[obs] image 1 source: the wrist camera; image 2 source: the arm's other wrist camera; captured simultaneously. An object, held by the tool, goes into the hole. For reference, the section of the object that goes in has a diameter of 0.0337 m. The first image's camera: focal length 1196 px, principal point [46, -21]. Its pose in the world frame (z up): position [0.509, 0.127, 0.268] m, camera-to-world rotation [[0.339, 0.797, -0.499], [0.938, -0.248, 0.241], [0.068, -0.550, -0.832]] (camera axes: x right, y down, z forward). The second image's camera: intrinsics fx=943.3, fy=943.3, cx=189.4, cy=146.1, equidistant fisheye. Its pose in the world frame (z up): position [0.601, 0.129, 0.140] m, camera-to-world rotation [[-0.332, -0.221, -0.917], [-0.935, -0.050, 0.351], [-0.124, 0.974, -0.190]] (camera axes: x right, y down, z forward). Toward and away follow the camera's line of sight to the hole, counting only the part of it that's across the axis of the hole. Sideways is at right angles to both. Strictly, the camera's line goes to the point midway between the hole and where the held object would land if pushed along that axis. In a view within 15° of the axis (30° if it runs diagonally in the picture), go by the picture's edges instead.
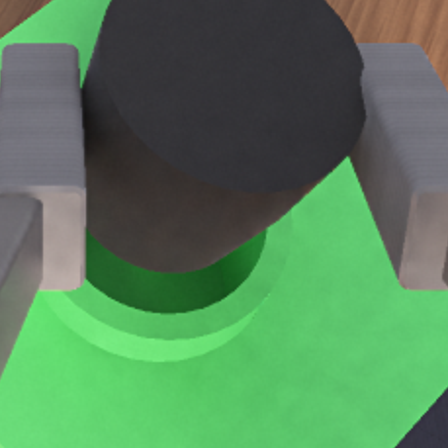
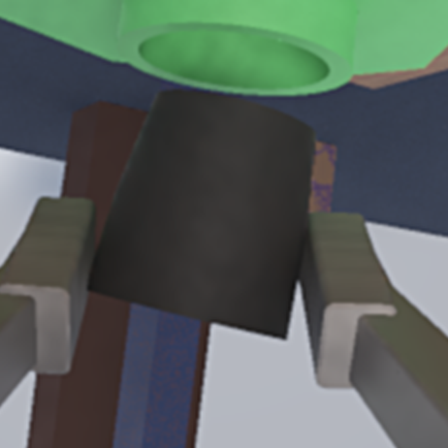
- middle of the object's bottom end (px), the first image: [160, 181]
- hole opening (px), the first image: [160, 207]
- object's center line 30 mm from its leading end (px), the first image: [222, 84]
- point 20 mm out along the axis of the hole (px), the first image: [180, 152]
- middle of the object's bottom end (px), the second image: [235, 116]
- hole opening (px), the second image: [233, 62]
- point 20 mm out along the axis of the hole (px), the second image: [220, 173]
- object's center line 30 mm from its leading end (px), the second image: [193, 284]
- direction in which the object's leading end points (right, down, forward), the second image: [0.25, -0.96, 0.16]
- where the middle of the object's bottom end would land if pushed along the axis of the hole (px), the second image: [241, 63]
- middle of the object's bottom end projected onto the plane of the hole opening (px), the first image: [151, 206]
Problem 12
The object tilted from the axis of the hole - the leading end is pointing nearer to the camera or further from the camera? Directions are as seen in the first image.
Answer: nearer
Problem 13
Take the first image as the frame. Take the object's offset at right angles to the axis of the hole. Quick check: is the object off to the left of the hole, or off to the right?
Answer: It's off to the left.
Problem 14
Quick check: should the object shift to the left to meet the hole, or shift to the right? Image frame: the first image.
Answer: It should shift to the right.
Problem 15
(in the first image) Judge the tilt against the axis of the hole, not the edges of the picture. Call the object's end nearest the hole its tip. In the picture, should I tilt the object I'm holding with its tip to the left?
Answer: No
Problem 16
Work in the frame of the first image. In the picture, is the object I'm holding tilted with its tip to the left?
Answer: Yes
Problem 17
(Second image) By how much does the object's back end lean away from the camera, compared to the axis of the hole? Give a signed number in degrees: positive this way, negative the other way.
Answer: 1
